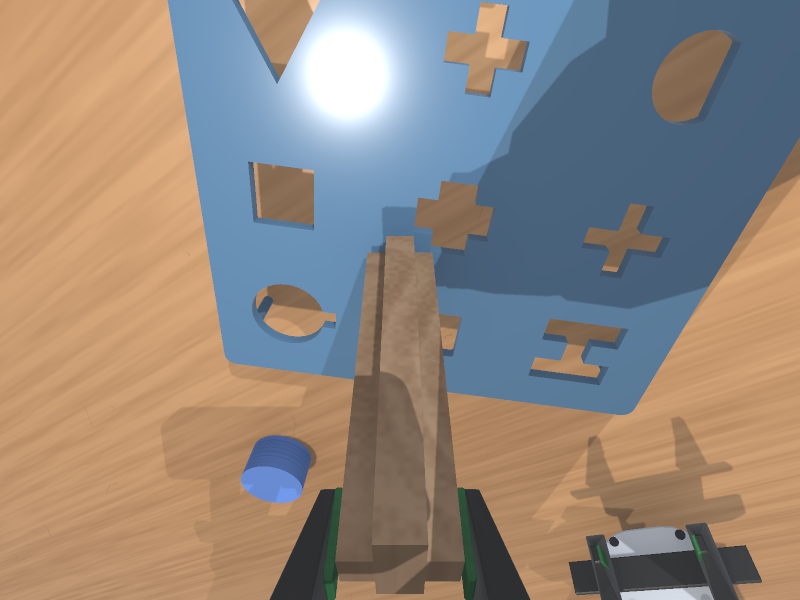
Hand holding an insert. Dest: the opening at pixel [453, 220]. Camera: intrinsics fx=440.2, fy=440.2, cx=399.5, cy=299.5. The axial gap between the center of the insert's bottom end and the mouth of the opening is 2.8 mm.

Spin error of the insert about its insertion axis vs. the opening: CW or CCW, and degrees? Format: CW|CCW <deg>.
CCW 6
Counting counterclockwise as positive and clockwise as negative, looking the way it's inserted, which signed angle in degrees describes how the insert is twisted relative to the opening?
6°
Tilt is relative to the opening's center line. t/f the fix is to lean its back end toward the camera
true
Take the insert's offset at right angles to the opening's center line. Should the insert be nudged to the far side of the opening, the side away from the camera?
No
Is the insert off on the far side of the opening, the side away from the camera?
Yes
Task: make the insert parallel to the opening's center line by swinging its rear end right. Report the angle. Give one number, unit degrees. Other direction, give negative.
-5
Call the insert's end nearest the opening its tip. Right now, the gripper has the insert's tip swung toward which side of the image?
Left
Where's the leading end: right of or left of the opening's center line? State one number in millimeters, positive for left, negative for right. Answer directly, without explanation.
17
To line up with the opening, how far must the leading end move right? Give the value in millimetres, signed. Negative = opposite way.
17
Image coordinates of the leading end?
[399, 263]
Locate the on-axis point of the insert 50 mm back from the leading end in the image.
[399, 374]
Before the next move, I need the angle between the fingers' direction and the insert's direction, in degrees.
7°
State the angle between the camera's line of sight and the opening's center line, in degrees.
24°
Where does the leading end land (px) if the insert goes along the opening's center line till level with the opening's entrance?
[400, 259]
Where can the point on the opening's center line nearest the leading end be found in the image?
[453, 223]
